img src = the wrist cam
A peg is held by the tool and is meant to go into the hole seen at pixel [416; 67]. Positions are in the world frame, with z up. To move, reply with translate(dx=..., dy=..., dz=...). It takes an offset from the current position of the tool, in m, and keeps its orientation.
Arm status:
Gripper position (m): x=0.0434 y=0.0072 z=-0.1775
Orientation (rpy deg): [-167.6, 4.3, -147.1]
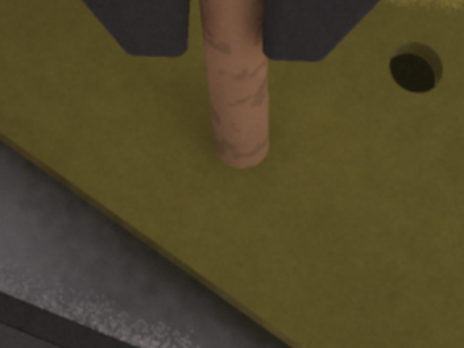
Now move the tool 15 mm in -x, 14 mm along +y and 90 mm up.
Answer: translate(dx=-0.0150, dy=0.0140, dz=0.0900)
